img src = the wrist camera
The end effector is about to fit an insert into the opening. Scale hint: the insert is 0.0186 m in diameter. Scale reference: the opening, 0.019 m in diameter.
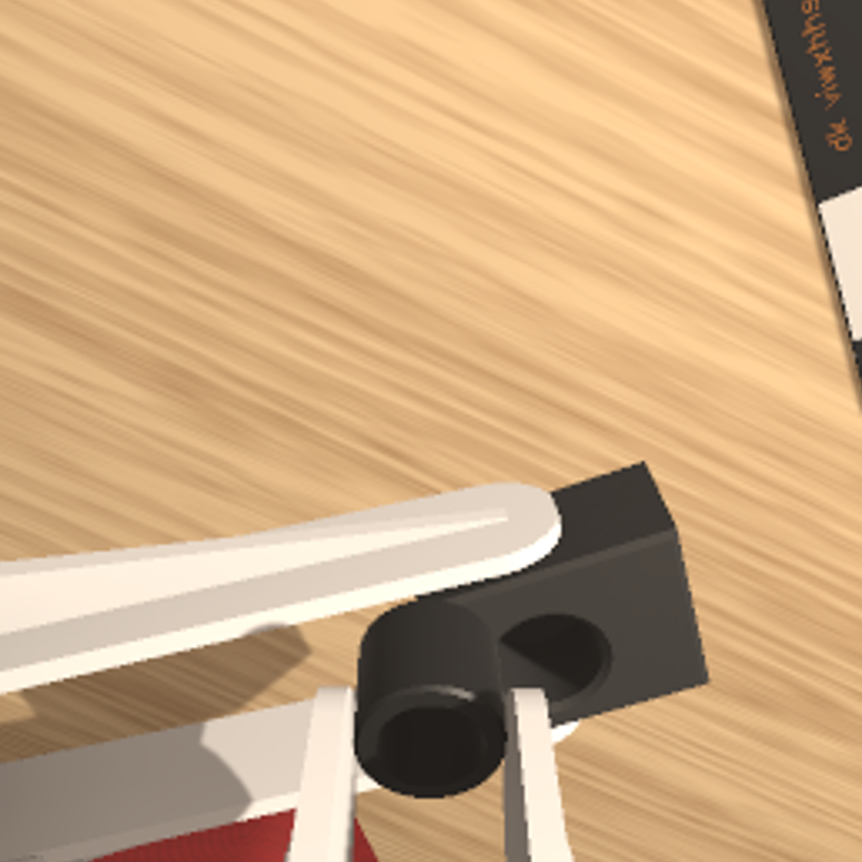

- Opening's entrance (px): [548, 665]
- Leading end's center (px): [428, 656]
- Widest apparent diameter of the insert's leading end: 139 px
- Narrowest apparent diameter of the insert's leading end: 109 px
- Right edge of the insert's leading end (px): [497, 646]
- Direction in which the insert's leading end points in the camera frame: [0.00, -0.62, 0.79]
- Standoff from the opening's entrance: 24 mm
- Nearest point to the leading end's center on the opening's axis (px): [573, 768]
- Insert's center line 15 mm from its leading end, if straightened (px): [435, 732]
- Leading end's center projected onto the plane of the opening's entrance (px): [418, 557]

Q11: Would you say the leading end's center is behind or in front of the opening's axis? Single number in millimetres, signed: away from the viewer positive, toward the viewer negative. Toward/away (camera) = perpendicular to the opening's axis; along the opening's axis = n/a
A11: -26
